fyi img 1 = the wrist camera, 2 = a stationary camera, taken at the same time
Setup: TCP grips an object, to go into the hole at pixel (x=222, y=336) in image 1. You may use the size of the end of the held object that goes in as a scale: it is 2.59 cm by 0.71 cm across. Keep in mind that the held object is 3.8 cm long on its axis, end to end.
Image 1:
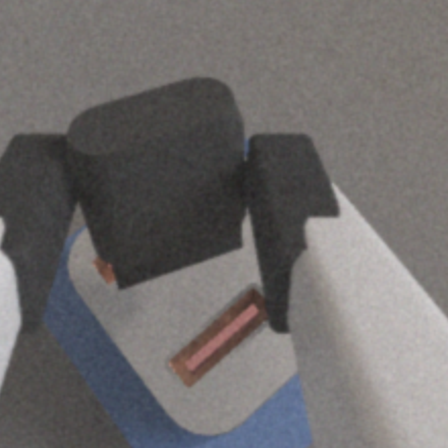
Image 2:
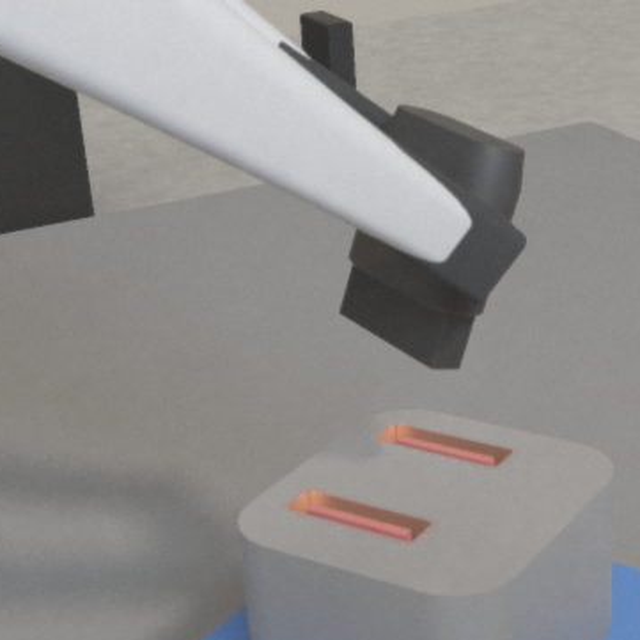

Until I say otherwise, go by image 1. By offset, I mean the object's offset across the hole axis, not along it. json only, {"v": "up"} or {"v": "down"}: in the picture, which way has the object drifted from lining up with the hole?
{"v": "up"}

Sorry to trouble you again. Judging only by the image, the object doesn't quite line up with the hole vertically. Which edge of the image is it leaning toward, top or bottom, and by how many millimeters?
Top, 11.6 mm

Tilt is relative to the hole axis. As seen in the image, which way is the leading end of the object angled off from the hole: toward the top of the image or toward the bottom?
bottom

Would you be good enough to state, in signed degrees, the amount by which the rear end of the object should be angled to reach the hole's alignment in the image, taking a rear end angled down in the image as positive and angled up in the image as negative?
+20°

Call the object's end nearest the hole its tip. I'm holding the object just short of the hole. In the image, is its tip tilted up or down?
Down

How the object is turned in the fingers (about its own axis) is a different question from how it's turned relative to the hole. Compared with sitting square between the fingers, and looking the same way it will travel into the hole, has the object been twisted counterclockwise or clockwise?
counterclockwise

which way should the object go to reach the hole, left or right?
right

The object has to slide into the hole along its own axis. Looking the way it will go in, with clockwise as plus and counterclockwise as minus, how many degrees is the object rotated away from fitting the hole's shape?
+18°

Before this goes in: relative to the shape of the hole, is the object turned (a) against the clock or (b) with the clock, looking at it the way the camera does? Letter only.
b
